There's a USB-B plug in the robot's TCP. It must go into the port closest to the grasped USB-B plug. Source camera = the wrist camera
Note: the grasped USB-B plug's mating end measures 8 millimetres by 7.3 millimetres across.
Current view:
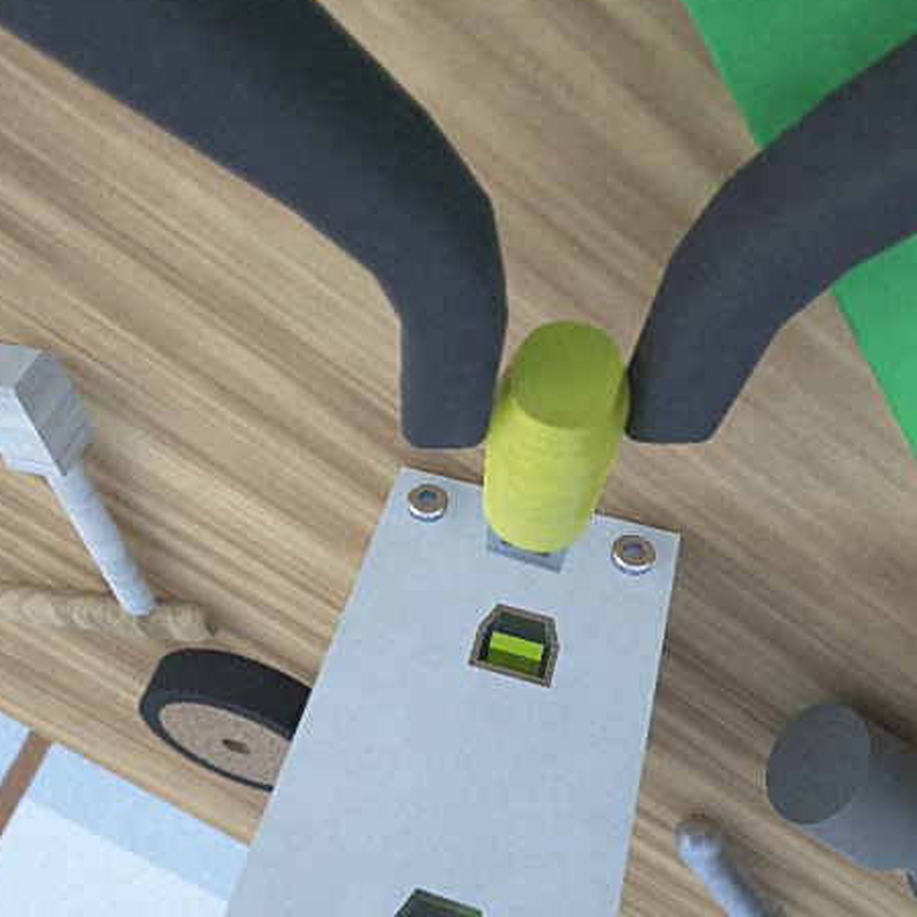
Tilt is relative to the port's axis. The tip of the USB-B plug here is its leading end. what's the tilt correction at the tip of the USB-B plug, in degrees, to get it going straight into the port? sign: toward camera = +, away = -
+17°

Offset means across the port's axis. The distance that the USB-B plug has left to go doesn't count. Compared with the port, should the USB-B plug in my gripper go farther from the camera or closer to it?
It should go closer to the camera.

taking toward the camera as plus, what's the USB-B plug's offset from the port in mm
-1.2 mm

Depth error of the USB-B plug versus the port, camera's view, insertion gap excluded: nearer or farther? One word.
farther
